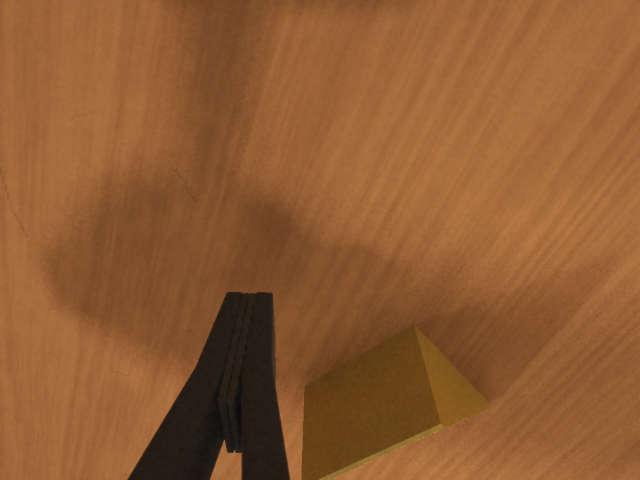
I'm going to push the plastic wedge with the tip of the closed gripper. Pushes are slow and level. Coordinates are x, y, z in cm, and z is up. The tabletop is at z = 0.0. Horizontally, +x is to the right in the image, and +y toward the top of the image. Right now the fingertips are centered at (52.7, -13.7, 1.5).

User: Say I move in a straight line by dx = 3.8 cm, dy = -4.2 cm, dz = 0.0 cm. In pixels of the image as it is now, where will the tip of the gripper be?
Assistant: (387, 419)

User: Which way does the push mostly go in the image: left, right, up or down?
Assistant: right

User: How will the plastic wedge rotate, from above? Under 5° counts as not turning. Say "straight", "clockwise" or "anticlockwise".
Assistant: straight

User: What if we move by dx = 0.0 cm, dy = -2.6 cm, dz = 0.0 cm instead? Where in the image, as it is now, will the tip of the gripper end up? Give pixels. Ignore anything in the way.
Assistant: (259, 386)

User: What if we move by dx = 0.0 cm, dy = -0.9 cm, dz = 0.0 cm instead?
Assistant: (254, 342)

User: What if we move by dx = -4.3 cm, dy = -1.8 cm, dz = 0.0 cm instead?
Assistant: (101, 368)

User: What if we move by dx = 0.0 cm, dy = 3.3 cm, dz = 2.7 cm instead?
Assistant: (210, 280)

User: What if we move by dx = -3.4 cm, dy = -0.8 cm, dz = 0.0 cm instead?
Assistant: (122, 339)

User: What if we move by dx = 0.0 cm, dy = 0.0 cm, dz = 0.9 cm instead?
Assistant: (246, 341)
